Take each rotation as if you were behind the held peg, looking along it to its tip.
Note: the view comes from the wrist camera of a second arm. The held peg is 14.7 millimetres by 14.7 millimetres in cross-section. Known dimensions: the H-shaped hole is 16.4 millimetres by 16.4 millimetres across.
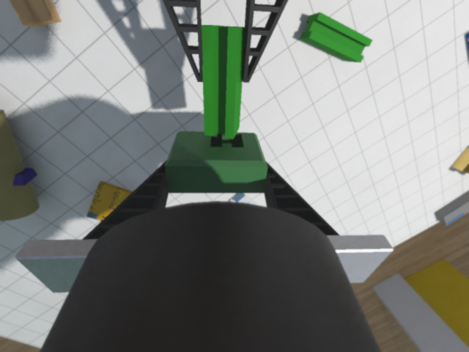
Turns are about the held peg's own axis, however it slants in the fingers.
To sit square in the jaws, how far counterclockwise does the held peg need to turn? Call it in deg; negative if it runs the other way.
20
